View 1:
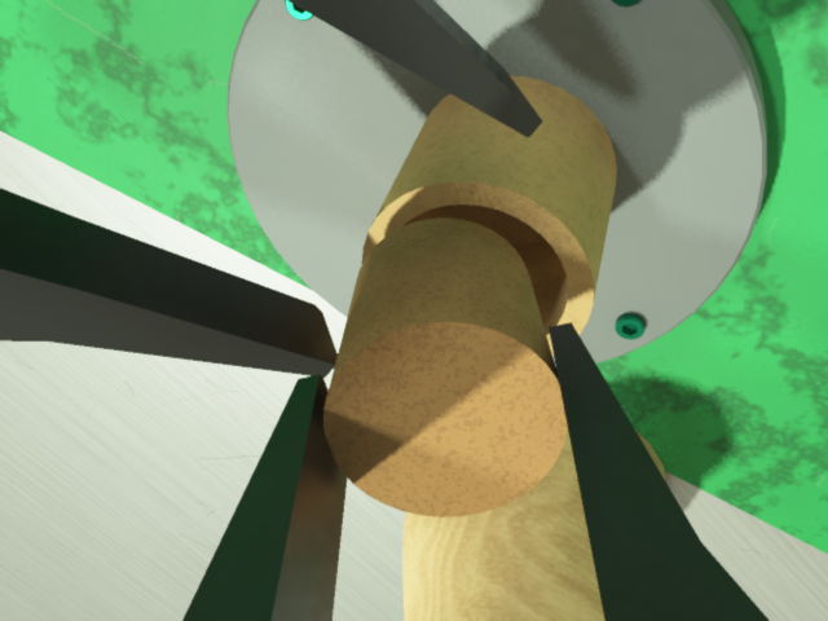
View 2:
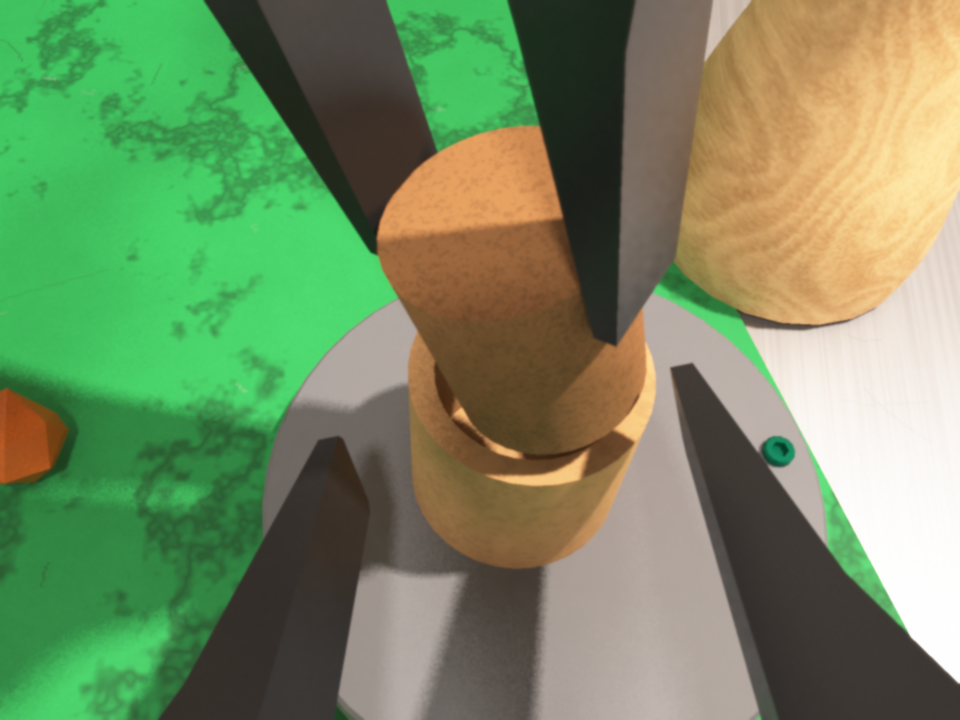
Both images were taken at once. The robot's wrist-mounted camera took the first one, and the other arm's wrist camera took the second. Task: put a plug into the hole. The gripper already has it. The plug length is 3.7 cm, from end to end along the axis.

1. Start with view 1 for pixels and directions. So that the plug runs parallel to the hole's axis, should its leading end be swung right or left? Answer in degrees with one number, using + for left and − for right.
-11
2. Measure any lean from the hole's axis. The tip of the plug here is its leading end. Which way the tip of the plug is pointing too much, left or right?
It points too much to the left.
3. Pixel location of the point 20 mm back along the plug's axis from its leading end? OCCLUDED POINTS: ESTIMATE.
(444, 359)
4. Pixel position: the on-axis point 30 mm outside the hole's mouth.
(436, 395)
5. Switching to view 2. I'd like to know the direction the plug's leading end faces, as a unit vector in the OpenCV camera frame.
[0.23, 0.57, 0.79]
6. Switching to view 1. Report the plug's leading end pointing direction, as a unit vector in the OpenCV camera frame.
[0.02, -0.51, 0.86]
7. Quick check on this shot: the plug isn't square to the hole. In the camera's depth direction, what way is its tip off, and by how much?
Away from the camera, 13°
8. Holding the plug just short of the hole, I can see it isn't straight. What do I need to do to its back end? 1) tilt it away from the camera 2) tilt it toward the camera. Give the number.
1
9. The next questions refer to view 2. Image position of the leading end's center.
(550, 371)
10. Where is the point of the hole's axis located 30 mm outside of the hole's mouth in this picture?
(550, 267)
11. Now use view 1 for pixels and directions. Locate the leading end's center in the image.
(443, 298)
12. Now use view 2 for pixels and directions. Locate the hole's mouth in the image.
(532, 371)
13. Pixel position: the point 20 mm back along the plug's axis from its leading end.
(527, 296)
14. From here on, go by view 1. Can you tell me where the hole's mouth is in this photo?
(474, 283)
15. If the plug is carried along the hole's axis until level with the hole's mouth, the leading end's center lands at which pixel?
(451, 276)
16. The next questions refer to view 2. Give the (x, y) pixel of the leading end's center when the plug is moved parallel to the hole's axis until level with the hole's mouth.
(546, 390)
